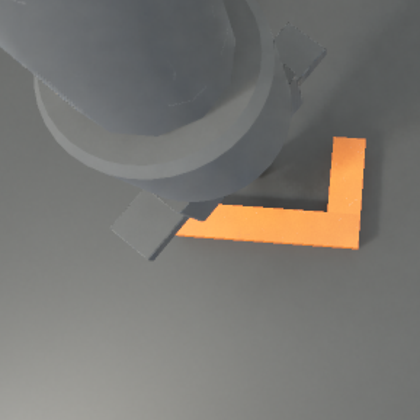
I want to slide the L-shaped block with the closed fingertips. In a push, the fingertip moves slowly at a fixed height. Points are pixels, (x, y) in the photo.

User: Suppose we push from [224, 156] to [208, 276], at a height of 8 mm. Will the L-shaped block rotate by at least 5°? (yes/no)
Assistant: yes
